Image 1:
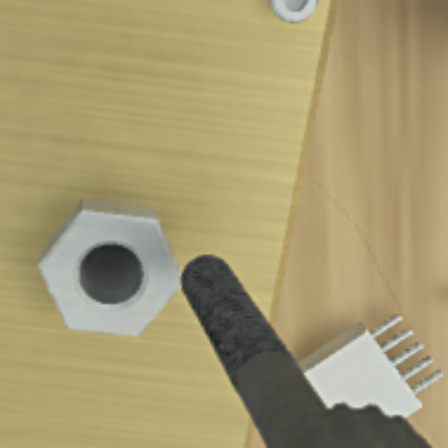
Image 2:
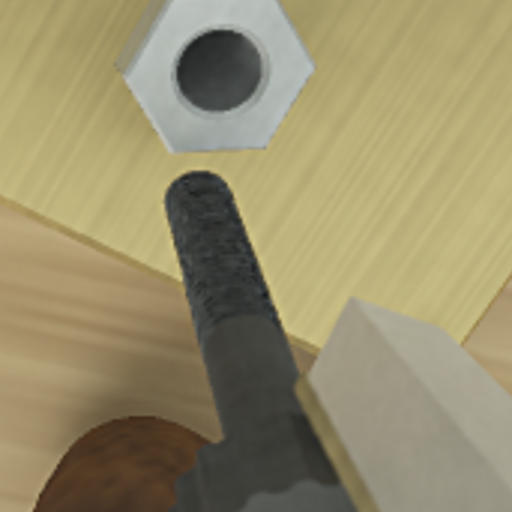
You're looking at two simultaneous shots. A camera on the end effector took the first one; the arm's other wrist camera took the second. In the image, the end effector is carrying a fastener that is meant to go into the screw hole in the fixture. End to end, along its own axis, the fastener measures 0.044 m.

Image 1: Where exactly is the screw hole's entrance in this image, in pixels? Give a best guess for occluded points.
[111, 276]
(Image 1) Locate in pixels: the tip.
[205, 278]
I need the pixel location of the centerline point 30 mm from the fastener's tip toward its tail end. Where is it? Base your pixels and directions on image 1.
[295, 425]
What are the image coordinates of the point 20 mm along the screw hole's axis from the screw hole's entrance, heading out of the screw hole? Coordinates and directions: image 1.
[116, 353]
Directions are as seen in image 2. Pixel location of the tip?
[197, 199]
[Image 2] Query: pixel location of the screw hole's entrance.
[221, 72]
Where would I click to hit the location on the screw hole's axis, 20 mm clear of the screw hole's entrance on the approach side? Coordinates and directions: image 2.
[288, 147]
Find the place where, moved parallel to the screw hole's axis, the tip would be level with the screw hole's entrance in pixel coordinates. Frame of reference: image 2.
[187, 182]
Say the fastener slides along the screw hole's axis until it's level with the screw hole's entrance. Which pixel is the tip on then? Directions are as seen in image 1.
[201, 265]
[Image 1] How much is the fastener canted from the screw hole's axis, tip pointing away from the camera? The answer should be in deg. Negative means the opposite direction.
-3
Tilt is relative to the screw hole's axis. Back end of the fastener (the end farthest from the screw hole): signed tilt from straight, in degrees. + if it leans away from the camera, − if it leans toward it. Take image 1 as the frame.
3°
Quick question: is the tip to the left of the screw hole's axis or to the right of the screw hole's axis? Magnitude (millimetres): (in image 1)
Right, 10.4 mm
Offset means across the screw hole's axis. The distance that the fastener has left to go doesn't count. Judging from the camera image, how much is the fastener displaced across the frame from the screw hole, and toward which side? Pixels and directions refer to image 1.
10.4 mm toward the right
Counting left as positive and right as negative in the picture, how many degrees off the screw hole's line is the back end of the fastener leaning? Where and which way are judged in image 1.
-6°
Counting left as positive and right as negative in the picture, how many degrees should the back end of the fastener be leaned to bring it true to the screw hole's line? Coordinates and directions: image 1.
6°
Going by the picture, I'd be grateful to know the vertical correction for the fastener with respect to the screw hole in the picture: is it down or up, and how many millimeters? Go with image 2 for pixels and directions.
Up, 10.2 mm
